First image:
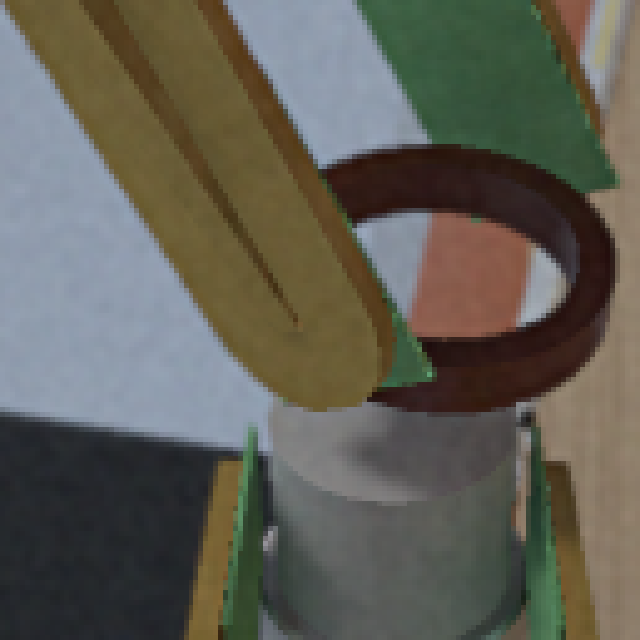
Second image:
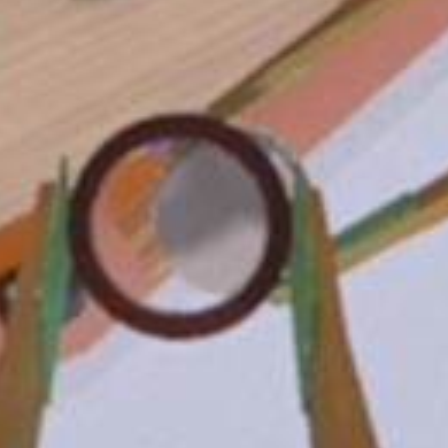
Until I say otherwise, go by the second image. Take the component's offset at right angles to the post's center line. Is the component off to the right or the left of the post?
It's off to the left.
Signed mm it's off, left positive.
7.2 mm
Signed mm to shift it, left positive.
-7.2 mm
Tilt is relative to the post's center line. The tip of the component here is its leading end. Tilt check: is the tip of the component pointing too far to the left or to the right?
left
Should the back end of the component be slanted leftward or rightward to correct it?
It should be slanted leftward.
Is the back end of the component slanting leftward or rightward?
It slants rightward.
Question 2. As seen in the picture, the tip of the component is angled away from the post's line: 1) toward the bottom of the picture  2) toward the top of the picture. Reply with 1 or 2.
1
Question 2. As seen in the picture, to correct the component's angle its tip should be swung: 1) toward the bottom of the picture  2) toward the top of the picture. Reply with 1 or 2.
2
